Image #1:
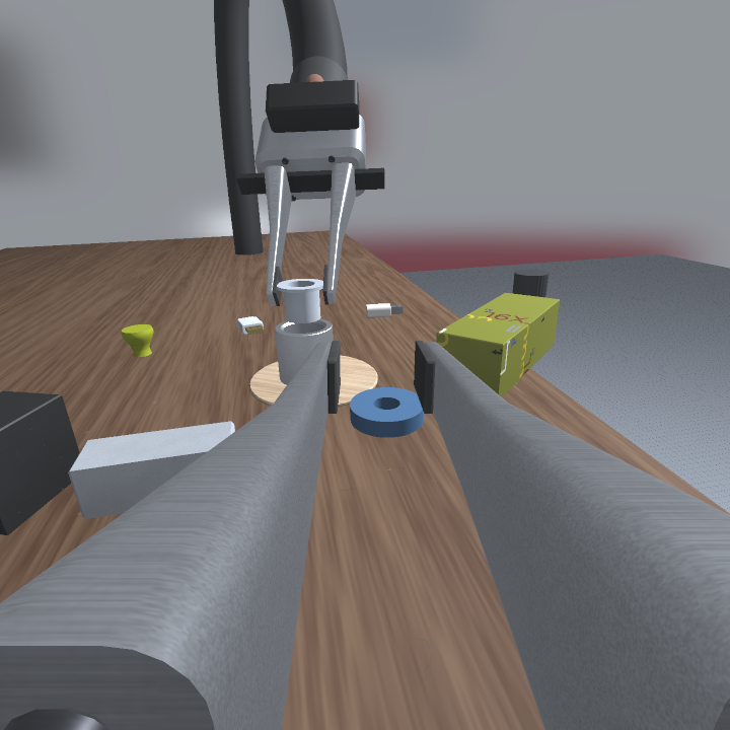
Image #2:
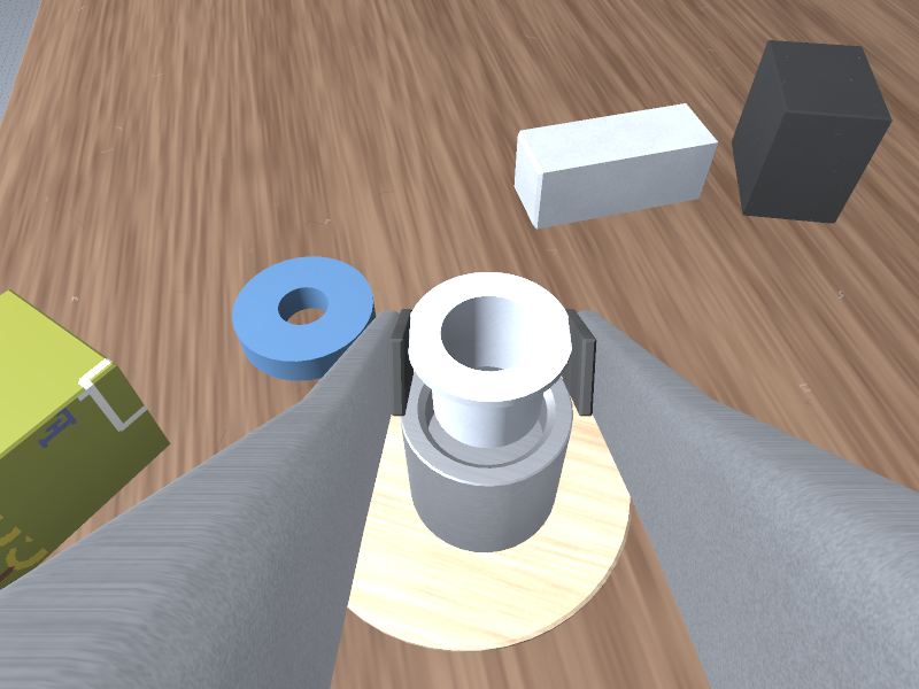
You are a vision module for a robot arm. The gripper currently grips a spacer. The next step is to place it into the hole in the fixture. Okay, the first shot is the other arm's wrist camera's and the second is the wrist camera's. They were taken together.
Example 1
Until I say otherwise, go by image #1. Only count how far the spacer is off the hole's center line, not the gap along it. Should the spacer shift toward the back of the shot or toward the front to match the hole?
Toward the front
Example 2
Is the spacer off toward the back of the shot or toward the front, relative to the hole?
Toward the back
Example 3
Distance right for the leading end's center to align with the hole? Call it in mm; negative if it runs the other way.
-0.3
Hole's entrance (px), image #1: (303, 326)
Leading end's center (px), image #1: (303, 318)
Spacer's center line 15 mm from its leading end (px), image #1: (301, 295)
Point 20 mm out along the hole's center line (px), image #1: (301, 296)
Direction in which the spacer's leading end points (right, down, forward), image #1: [0.02, 0.92, 0.39]
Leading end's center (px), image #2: (487, 400)
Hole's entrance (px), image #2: (486, 406)
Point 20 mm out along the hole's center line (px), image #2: (488, 349)
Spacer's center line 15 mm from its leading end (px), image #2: (488, 357)
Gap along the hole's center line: 4.8 mm
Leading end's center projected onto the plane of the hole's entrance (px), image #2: (486, 413)
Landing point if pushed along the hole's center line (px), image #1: (303, 325)
